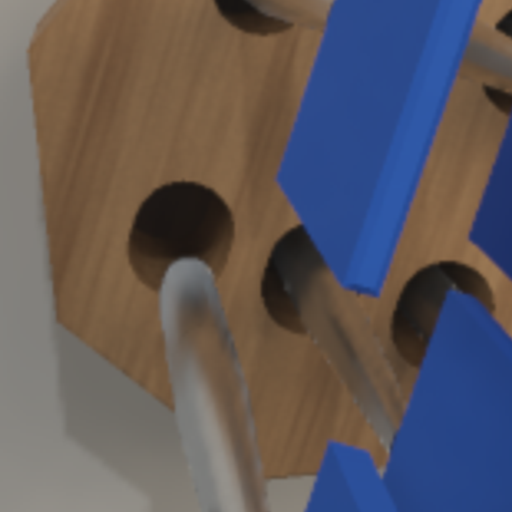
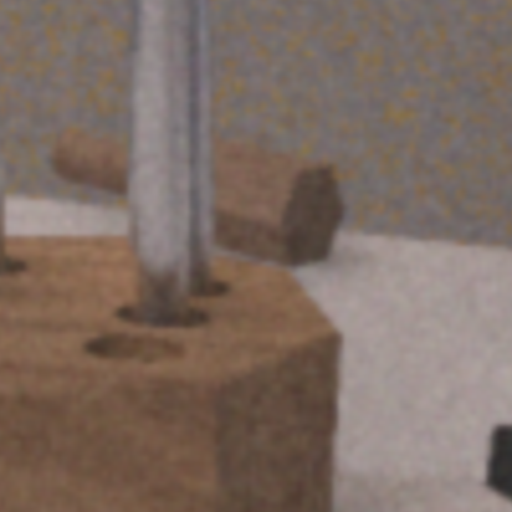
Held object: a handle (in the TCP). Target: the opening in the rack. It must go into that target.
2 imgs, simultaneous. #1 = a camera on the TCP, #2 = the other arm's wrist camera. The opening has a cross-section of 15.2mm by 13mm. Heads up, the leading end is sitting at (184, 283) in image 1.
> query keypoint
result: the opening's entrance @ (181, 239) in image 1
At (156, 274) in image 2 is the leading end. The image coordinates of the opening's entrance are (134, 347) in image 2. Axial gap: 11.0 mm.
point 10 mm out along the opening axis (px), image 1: (185, 257)
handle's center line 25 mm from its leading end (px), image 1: (197, 340)
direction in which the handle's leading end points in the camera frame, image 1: [-0.09, -0.22, 0.97]
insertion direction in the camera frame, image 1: [-0.09, -0.23, 0.97]
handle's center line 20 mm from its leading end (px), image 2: (158, 131)
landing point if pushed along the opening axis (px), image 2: (156, 348)
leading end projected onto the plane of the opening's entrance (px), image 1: (179, 263)
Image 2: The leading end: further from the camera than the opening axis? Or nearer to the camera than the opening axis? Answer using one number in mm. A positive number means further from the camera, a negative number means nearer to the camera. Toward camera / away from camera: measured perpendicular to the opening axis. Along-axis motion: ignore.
0
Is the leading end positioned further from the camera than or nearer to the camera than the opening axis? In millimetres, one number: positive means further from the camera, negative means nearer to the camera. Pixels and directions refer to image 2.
0
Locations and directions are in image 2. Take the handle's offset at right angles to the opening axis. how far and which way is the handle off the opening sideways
3 mm right
